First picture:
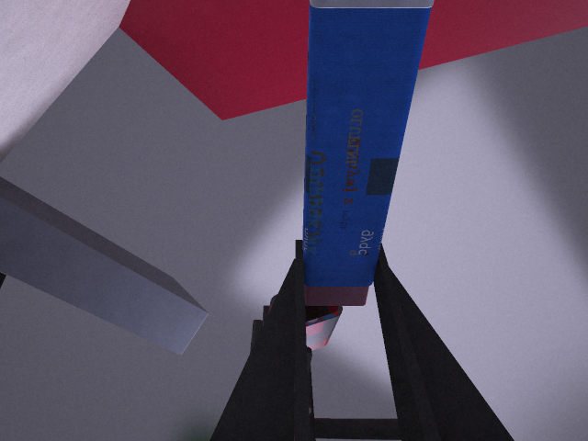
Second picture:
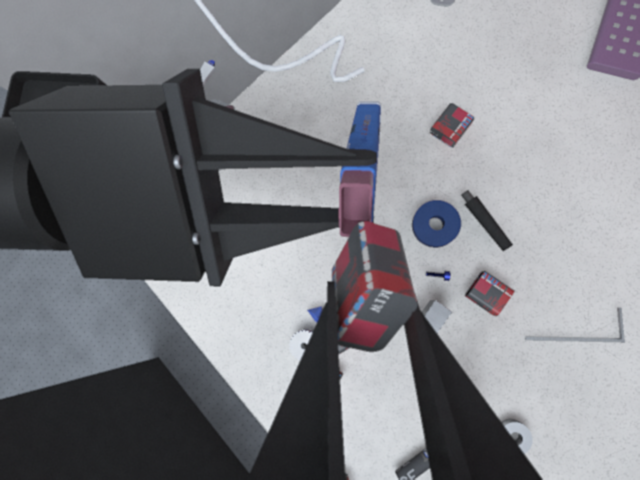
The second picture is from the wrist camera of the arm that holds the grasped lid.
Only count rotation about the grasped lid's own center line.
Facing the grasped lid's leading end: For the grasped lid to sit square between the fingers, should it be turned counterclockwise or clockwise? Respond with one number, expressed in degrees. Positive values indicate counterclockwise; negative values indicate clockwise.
-20
